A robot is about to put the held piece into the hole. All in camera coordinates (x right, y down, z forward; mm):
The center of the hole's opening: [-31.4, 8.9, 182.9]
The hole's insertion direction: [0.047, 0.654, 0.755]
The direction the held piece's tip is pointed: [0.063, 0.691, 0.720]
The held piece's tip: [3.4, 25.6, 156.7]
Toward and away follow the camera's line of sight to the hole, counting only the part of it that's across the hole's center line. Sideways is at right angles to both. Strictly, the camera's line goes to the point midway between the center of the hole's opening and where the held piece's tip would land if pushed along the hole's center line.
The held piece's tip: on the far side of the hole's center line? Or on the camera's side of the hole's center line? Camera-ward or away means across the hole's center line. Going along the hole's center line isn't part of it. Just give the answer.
camera's side
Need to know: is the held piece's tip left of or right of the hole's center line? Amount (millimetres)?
right, 28.3 mm
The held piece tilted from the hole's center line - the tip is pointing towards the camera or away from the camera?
towards
